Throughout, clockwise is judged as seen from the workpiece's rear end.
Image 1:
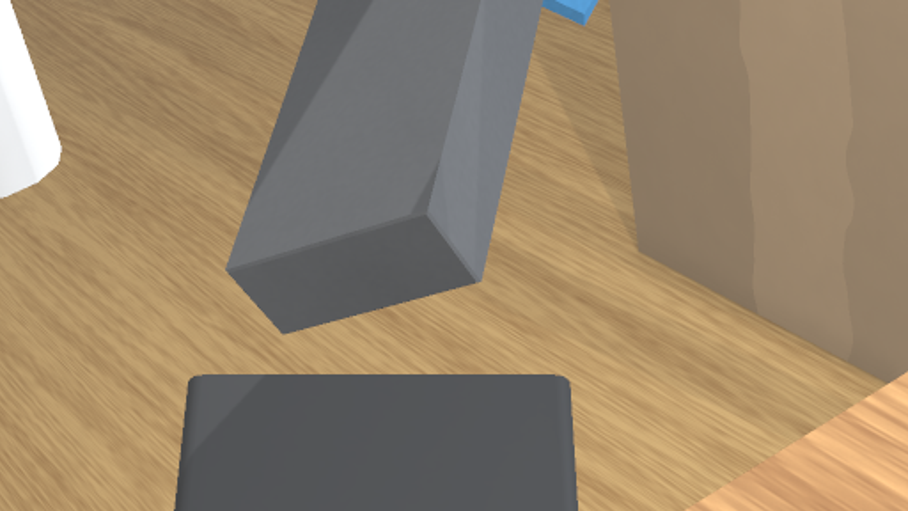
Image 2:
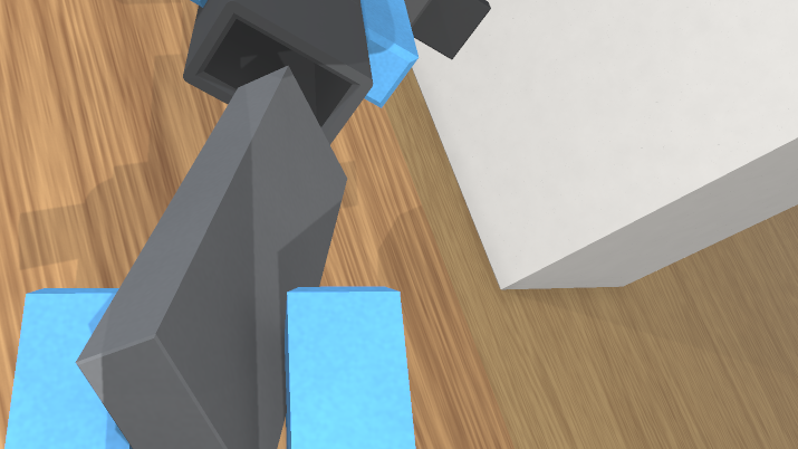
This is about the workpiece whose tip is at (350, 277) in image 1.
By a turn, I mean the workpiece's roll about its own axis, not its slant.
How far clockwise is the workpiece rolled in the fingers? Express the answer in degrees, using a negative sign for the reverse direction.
-28

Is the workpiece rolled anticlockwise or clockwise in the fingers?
Anticlockwise

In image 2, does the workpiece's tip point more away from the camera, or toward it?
Away
